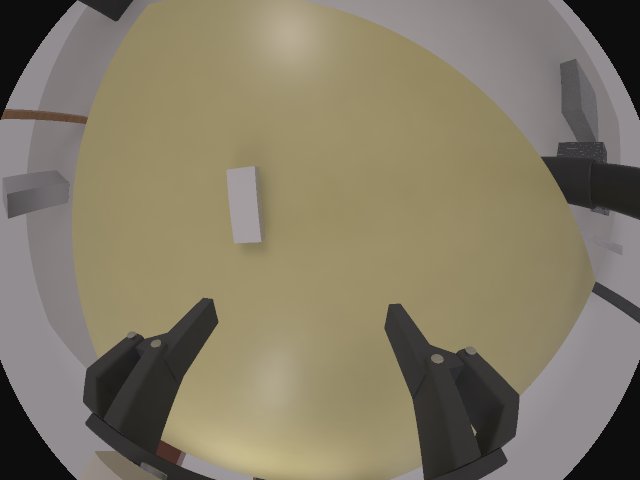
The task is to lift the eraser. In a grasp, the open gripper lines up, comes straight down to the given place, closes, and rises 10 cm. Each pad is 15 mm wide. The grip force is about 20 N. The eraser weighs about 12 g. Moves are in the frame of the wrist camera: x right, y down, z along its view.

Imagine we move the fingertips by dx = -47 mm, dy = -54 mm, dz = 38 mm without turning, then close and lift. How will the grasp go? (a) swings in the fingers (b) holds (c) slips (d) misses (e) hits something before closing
d
